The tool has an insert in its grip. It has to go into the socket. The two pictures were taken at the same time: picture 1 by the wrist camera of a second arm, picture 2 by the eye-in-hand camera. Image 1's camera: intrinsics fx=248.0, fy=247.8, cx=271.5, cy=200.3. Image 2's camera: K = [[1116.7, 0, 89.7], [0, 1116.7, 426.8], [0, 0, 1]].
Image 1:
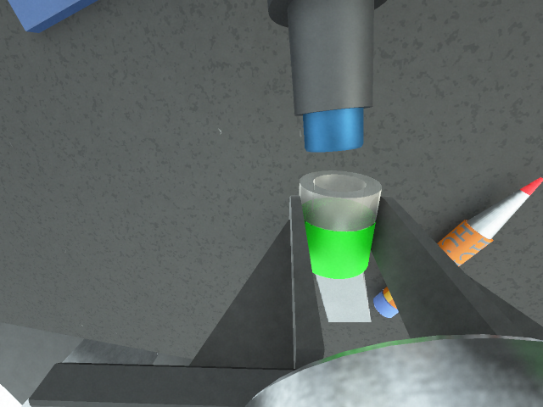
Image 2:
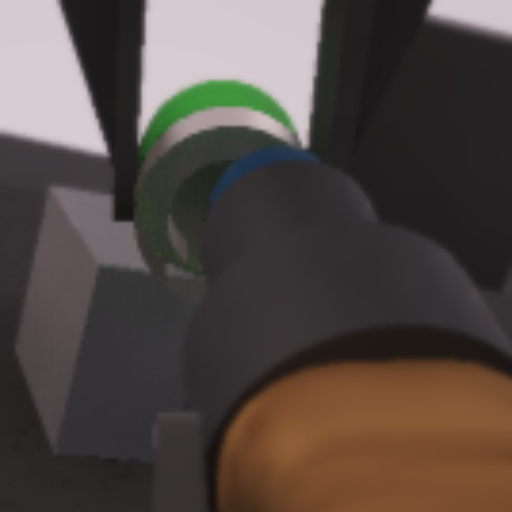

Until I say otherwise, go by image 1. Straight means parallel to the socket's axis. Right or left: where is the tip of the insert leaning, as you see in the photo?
right
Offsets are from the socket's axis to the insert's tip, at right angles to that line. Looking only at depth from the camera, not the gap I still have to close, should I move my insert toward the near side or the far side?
Toward the far side.
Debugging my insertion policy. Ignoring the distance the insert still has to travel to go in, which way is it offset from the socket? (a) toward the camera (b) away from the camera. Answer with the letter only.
a
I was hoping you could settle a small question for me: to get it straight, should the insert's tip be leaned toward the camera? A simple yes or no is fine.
No
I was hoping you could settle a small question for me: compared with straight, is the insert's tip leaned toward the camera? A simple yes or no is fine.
Yes
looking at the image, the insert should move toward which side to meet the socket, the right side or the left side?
the right side
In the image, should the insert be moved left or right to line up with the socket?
Right
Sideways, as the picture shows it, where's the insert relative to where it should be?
Too far left
